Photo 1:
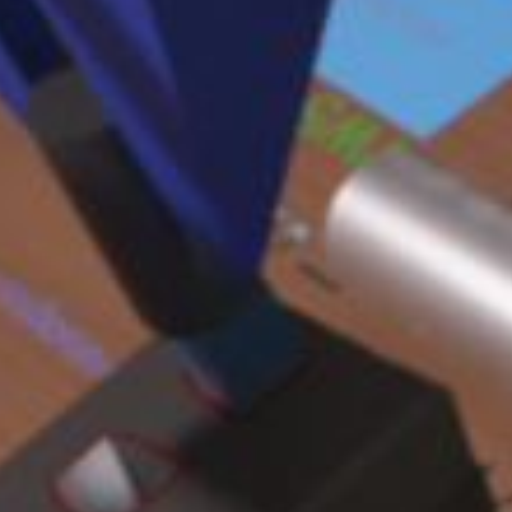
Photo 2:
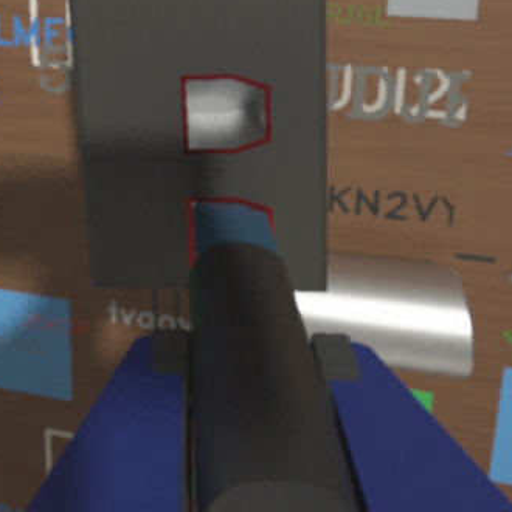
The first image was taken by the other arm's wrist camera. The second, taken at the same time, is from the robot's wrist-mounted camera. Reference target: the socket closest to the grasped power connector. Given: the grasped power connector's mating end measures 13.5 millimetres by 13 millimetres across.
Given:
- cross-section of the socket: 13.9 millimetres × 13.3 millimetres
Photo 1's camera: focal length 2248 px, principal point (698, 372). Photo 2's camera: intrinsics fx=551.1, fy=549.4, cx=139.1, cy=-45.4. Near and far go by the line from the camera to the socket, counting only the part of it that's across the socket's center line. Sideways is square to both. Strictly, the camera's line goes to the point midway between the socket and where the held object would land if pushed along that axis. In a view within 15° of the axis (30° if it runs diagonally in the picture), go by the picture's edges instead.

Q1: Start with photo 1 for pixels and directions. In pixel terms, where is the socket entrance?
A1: (242, 367)
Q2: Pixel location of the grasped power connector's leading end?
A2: (241, 365)
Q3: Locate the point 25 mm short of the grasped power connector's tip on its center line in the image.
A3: (171, 238)
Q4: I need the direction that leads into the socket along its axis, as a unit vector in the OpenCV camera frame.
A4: [0.15, 0.69, 0.70]
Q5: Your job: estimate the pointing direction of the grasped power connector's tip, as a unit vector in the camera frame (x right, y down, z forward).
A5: [0.22, 0.66, 0.72]
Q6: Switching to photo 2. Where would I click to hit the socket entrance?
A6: (230, 234)
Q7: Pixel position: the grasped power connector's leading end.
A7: (230, 236)
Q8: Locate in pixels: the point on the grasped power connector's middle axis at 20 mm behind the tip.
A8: (243, 316)
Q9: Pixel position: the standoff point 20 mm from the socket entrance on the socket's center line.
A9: (239, 321)
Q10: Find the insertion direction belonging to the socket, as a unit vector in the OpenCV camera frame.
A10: [0.09, -0.17, 0.98]
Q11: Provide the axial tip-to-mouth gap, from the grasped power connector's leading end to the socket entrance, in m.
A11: 0.0006
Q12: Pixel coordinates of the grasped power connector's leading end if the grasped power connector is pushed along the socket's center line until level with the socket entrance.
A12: (230, 233)
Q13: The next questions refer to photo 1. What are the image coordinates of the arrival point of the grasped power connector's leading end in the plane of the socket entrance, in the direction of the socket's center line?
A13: (242, 368)
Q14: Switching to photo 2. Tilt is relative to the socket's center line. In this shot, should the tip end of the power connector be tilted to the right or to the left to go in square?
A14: It should be tilted to the right.
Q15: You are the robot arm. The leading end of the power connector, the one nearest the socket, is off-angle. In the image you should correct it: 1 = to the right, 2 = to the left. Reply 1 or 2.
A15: 1
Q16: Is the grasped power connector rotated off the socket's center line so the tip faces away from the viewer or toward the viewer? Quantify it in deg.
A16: 4° away
